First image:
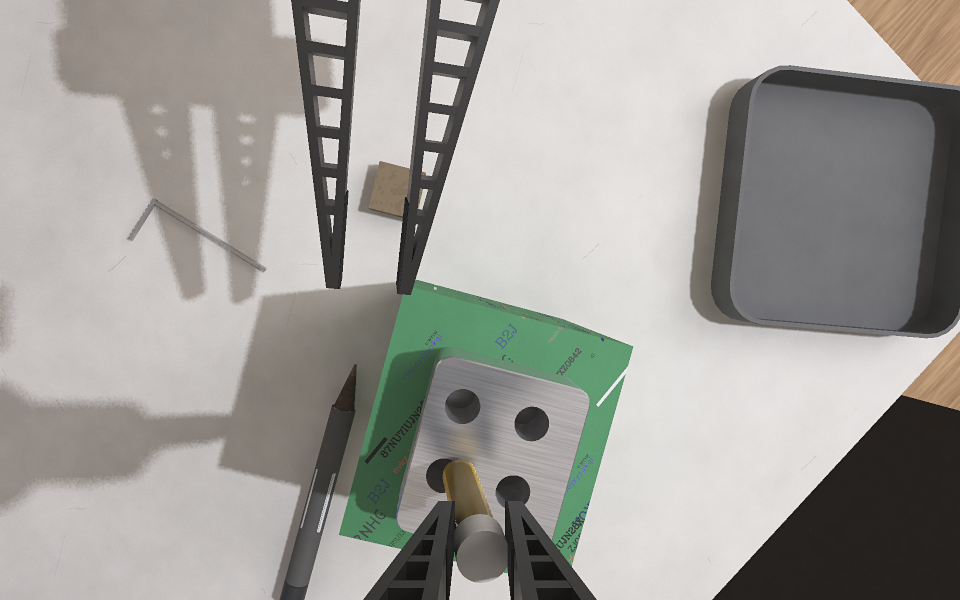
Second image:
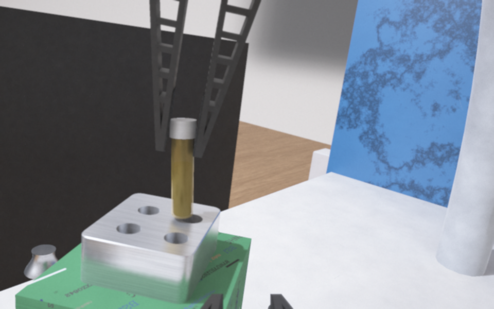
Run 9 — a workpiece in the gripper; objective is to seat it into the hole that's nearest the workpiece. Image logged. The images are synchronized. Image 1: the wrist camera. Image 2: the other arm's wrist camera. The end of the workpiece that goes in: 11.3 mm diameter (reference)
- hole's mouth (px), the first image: (443, 475)
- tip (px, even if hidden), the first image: (459, 474)
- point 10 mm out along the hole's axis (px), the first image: (444, 486)
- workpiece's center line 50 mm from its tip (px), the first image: (482, 554)
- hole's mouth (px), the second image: (191, 218)
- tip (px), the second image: (182, 215)
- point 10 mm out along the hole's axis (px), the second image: (193, 201)
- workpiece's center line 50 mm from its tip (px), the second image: (183, 122)
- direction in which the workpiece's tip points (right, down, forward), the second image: [-0.04, 0.98, 0.21]
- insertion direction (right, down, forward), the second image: [-0.13, 0.96, 0.26]
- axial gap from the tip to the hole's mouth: 2 mm
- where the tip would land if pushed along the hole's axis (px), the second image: (182, 218)
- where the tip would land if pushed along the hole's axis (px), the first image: (458, 472)

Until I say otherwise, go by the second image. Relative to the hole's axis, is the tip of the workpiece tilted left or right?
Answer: right

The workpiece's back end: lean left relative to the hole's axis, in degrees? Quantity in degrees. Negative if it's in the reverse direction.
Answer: 4.6

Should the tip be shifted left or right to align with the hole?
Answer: right

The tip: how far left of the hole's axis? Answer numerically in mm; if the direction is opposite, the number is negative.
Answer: 5

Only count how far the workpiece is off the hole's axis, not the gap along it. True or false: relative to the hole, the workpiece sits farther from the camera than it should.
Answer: False

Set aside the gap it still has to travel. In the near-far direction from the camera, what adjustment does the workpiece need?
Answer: Move it farther from the camera.

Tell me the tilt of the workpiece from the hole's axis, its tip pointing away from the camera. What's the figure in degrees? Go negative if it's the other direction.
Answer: -3.3
